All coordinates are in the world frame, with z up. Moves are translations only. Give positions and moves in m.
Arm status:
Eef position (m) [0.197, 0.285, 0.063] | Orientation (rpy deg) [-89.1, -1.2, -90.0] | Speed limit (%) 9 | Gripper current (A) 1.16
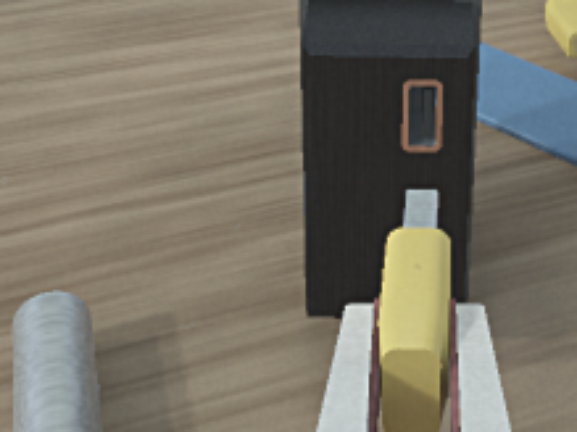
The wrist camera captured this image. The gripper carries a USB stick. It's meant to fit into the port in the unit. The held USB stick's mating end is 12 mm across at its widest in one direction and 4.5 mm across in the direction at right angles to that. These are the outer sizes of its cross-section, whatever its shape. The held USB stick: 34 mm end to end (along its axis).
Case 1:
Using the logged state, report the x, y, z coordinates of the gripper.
[0.197, 0.285, 0.063]

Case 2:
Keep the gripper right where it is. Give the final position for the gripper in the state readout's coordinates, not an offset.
[0.197, 0.285, 0.063]

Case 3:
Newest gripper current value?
1.16 A
